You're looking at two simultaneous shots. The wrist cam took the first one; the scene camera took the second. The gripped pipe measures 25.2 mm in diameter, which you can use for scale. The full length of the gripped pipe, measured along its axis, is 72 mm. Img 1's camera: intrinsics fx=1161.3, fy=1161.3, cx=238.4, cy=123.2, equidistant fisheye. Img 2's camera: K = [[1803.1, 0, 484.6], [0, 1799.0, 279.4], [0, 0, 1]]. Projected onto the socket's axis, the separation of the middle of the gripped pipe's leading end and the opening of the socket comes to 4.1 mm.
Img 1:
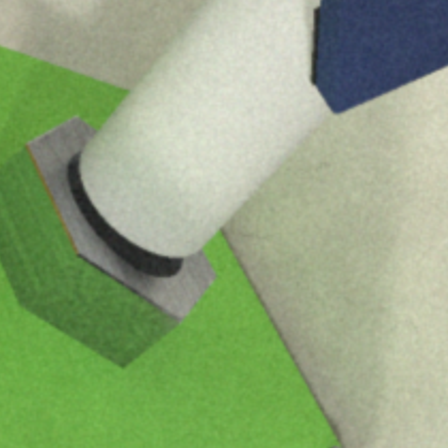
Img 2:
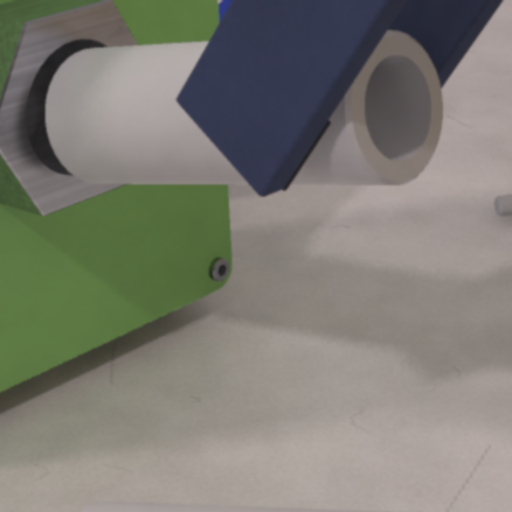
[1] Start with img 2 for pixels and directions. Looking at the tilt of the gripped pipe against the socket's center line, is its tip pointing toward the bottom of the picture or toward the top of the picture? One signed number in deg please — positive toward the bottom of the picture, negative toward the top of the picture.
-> 11
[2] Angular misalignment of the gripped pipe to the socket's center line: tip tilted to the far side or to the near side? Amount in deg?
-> 5 degrees to the far side
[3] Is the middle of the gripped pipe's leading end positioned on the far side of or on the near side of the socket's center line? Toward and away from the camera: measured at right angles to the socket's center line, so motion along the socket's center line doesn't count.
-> far side
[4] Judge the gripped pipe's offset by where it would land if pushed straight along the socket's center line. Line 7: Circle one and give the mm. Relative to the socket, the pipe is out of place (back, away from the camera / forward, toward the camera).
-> Back, away from the camera, 1.3 mm
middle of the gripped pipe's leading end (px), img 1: (145, 195)
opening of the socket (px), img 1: (126, 213)
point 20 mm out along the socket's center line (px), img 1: (212, 137)
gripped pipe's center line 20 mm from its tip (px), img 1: (216, 114)
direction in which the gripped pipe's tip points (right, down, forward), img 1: [-0.59, 0.65, 0.48]
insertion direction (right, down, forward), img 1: [-0.71, 0.62, 0.32]
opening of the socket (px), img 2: (79, 107)
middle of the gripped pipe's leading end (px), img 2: (98, 116)
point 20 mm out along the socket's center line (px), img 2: (156, 126)
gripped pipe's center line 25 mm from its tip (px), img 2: (194, 113)
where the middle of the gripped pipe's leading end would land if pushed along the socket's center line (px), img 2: (83, 112)
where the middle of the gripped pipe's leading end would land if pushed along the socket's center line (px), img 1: (128, 209)
